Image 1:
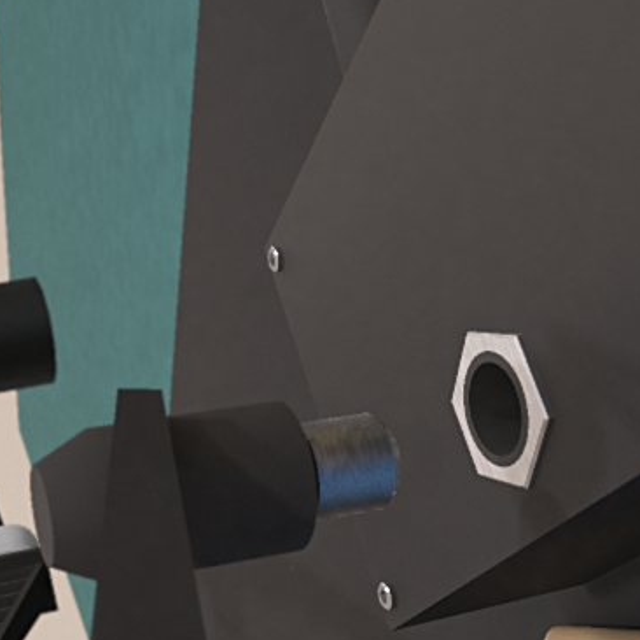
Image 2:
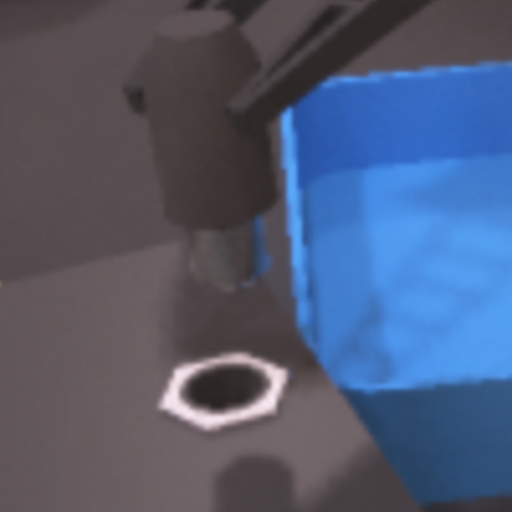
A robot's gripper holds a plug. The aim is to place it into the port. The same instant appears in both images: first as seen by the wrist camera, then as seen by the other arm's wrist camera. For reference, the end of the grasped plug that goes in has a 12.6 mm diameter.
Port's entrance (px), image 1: [494, 409]
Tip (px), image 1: [384, 459]
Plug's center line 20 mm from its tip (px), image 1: [240, 483]
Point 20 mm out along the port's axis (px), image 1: [360, 436]
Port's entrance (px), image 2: [224, 387]
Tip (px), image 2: [233, 278]
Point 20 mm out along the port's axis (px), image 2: [210, 286]
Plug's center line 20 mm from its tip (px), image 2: [215, 169]
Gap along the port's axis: 19.0 mm
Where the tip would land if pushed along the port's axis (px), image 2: [245, 373]
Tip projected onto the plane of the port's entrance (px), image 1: [515, 432]
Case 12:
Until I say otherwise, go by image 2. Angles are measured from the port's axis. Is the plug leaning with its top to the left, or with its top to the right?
Top to the left
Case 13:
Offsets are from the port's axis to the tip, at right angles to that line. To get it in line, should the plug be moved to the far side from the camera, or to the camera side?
To the camera side, 3.6 mm.
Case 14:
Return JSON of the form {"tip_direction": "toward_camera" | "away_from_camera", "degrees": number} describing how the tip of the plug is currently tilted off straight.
{"tip_direction": "toward_camera", "degrees": 2}
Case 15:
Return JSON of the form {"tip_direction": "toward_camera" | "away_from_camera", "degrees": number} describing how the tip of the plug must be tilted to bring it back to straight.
{"tip_direction": "away_from_camera", "degrees": 2}
